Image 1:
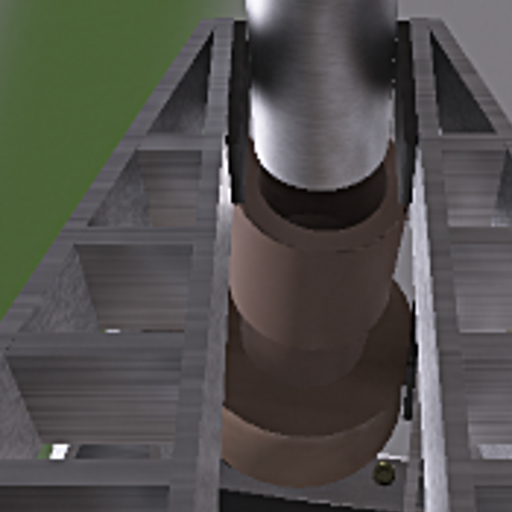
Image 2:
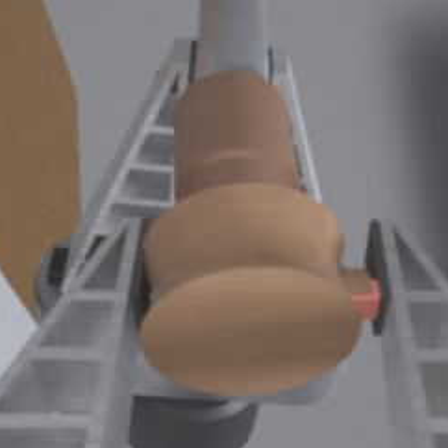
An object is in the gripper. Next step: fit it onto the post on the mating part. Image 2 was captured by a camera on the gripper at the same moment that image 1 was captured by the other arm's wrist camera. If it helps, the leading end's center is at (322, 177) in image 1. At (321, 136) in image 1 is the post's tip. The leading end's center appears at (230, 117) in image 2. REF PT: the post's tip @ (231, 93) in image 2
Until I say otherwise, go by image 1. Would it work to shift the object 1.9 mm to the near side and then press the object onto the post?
Not yet. Swing the object's rear end 4 degrees right, pivoting on its leading end. Then make that move, and push it straight on.
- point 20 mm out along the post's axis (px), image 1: (320, 227)
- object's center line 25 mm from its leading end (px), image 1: (310, 277)
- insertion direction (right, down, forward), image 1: [0.01, -0.69, -0.72]
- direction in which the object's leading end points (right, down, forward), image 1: [0.08, -0.68, -0.73]
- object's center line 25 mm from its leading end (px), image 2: (237, 197)
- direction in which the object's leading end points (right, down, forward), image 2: [-0.06, -0.74, 0.67]
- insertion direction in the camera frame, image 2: [0.01, -0.74, 0.67]
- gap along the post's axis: 11.0 mm
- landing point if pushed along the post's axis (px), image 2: (230, 87)
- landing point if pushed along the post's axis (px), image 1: (323, 125)
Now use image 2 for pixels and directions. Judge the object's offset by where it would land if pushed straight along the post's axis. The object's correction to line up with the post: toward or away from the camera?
Away
